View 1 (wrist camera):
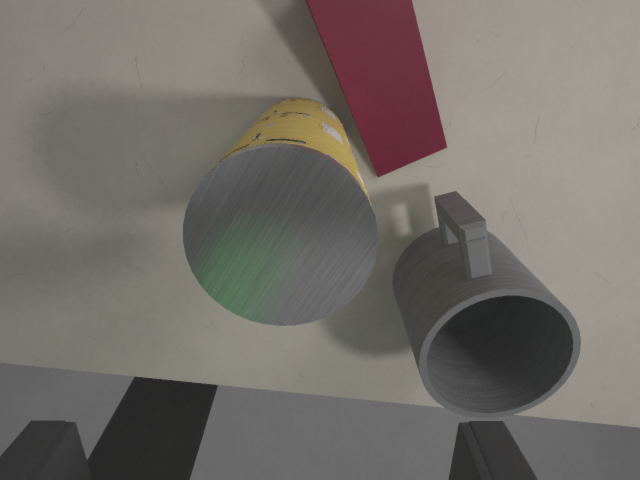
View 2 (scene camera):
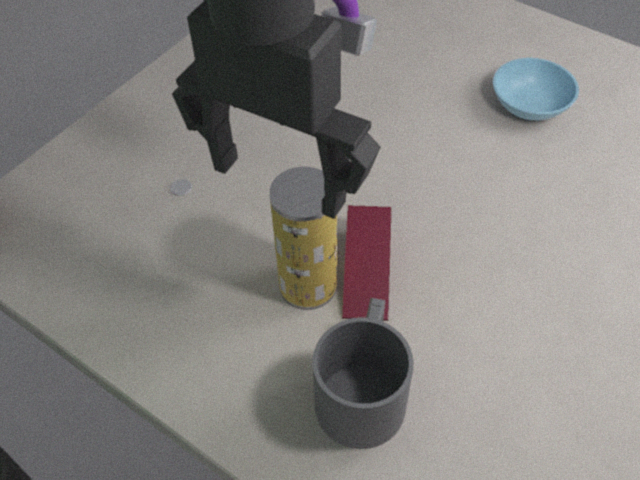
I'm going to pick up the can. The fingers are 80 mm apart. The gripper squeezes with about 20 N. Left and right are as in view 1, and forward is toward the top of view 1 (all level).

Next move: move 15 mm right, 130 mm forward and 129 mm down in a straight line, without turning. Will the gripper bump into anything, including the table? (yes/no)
no
